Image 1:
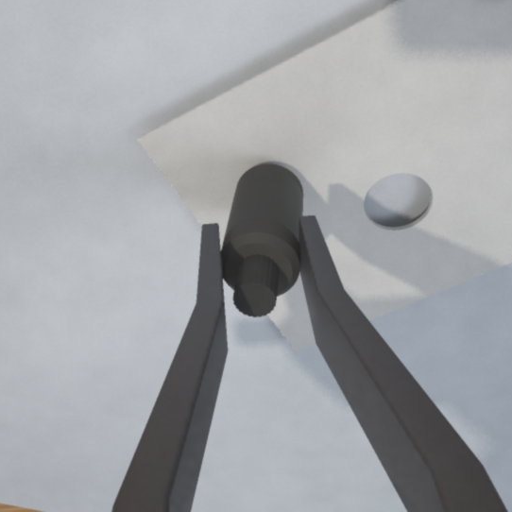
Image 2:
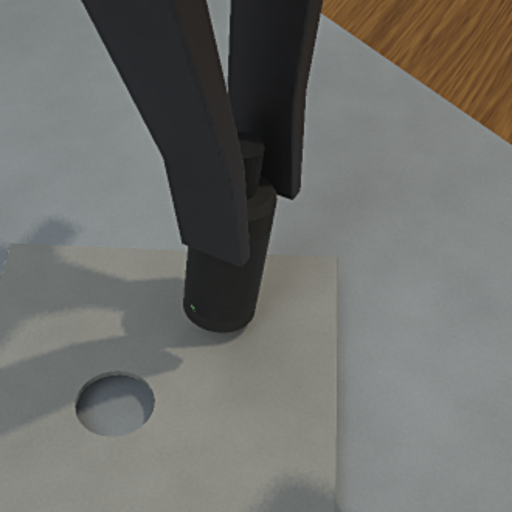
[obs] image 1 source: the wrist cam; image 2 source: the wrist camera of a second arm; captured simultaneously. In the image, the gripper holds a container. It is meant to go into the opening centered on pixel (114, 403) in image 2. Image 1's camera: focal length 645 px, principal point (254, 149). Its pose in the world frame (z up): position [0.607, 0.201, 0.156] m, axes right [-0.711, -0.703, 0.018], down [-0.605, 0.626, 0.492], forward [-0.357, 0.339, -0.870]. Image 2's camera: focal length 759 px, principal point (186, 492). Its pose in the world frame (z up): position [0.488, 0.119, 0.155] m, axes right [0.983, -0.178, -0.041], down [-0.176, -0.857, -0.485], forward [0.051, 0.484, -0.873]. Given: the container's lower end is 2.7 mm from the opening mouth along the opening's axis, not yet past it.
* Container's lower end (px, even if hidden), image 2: (218, 310)
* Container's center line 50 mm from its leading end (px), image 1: (256, 286)
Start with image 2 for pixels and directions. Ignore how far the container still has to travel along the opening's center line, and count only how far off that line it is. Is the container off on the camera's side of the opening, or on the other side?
the other side
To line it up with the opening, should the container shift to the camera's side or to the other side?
the camera's side
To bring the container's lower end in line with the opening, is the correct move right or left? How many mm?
Left, 33.4 mm
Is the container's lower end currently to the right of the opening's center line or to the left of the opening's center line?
Right
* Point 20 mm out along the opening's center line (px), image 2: (105, 359)
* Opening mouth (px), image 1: (398, 202)
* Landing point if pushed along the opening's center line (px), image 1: (269, 186)
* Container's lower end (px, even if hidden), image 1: (269, 190)
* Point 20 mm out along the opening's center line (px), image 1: (411, 238)
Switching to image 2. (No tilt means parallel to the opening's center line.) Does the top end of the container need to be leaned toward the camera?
Yes
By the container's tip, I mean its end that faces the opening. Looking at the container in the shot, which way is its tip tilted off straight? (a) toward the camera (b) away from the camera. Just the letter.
a
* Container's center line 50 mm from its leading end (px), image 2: (239, 164)
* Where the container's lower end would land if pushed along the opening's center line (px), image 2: (218, 317)
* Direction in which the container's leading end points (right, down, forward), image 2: [-0.07, 0.53, 0.84]
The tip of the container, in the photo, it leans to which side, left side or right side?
left
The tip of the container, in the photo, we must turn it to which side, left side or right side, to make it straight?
right
